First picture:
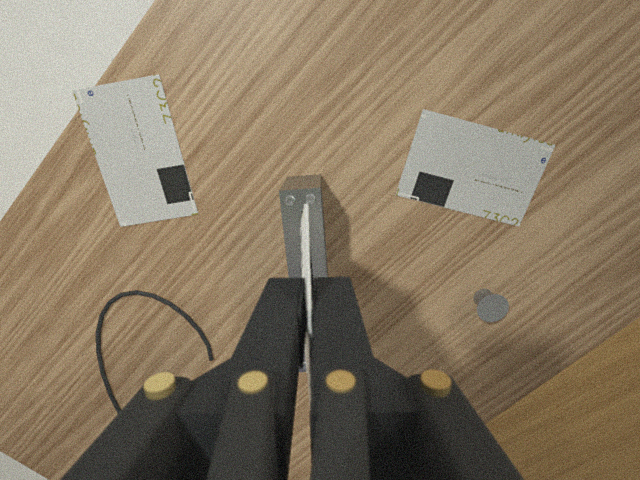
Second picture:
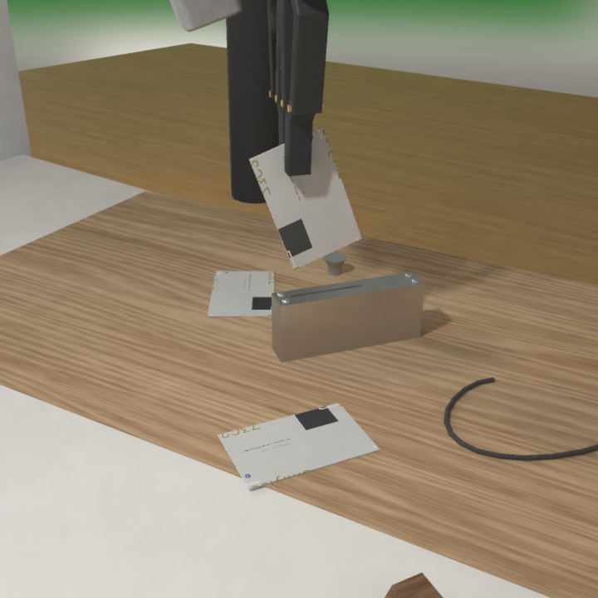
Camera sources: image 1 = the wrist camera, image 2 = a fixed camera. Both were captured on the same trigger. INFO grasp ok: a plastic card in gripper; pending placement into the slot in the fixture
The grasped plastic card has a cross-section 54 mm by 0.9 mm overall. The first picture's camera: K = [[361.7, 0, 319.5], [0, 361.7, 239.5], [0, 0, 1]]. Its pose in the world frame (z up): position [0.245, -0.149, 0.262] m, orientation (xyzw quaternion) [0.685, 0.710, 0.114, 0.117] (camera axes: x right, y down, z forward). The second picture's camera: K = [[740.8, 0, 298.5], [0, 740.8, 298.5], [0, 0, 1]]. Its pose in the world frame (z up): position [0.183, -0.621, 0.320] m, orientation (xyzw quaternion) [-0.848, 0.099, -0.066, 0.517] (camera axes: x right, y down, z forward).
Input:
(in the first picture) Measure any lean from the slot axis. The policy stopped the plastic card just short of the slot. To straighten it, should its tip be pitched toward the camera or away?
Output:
Its tip should be pitched toward the camera.

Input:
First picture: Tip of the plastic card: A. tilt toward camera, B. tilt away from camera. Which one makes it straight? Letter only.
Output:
A

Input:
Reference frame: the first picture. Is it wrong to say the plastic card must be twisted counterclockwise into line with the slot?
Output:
No

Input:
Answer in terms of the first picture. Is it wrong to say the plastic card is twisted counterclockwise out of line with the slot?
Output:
Yes

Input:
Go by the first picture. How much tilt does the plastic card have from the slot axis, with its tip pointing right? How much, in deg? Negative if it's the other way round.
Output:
-2

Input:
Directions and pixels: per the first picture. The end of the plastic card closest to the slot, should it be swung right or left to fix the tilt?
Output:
It should be swung right.
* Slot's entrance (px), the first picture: (308, 260)
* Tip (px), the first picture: (303, 282)
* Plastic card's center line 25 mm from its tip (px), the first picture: (304, 288)
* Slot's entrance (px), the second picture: (327, 290)
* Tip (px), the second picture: (327, 254)
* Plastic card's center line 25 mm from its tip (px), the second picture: (316, 223)
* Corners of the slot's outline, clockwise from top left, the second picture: (290, 295), (361, 284), (363, 286), (291, 297)
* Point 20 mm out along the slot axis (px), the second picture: (328, 265)
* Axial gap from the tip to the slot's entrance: 30.0 mm
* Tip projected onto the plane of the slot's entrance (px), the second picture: (326, 291)
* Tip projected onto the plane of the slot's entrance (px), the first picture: (306, 258)

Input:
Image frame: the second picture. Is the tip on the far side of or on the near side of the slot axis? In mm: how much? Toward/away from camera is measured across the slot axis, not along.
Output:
1.7 mm to the near side
